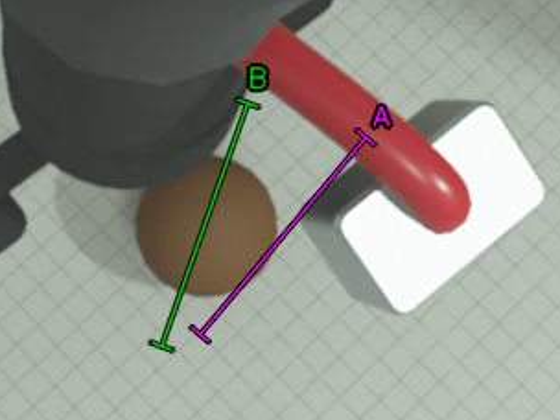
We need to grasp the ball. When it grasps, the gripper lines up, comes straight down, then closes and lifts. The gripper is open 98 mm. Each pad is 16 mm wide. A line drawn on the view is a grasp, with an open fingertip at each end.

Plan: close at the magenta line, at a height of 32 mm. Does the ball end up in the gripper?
No
